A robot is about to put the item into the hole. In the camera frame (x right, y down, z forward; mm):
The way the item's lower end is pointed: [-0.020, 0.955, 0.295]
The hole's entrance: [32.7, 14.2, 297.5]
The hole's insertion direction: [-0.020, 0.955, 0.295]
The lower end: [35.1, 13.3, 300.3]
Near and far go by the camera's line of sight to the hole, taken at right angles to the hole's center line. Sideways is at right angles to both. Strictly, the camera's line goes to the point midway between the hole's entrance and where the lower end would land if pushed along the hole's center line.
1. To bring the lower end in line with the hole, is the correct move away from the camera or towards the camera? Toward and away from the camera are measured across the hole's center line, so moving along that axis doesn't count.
towards

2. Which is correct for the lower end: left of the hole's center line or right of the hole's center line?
right

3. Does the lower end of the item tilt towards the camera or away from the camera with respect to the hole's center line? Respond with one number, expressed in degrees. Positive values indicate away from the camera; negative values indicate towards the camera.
0.0
